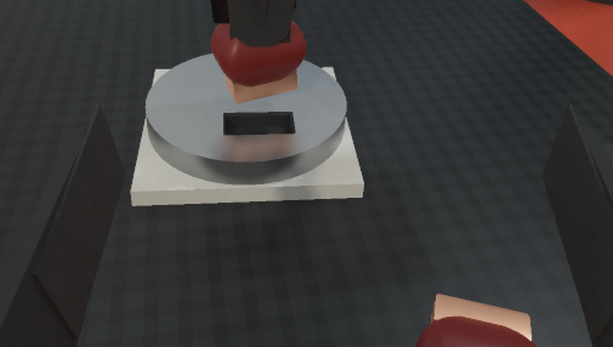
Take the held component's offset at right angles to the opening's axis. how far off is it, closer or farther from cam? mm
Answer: farther, 9 mm
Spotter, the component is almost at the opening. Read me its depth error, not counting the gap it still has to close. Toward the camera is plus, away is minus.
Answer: -9 mm
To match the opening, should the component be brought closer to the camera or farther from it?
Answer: Closer
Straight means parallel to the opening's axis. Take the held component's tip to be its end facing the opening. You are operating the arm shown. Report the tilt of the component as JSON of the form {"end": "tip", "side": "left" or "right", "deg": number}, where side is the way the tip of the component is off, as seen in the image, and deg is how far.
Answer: {"end": "tip", "side": "right", "deg": 5}
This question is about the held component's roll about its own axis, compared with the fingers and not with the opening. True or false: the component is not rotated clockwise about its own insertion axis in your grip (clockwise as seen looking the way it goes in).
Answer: True
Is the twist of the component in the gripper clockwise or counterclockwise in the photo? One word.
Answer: counterclockwise
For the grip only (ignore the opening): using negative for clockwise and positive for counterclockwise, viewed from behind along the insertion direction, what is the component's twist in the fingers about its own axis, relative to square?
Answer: 16°
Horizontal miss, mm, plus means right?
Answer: 1 mm
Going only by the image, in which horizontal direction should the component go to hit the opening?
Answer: Leftward
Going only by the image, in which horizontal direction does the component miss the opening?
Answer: Rightward
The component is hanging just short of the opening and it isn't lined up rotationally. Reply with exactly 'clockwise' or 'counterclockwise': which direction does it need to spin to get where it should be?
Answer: clockwise
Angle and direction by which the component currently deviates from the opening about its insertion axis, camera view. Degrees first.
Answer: 16° counterclockwise
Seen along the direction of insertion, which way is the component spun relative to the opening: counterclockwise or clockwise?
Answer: It's spun counterclockwise.
